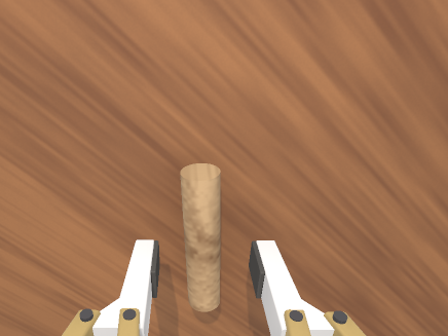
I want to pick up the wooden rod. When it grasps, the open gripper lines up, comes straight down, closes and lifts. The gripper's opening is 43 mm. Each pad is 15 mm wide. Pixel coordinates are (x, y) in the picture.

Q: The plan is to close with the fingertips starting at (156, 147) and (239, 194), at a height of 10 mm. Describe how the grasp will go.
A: It slips out as the fingers close.
